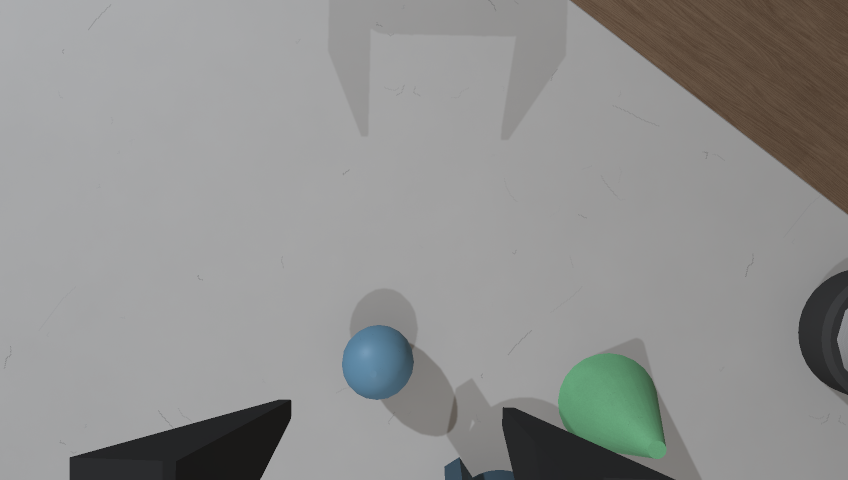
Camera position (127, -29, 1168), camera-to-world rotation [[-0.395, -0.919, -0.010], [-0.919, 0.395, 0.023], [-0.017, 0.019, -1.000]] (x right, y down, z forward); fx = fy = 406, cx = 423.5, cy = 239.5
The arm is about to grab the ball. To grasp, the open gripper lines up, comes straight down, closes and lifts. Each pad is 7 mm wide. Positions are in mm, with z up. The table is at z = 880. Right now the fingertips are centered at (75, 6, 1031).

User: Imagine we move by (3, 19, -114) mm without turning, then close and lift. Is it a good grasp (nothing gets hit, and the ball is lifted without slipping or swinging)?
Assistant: No.

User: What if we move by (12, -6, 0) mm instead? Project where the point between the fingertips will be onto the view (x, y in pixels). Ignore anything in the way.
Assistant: (397, 373)

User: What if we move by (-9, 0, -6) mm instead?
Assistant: (408, 429)

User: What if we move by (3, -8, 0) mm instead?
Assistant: (413, 396)
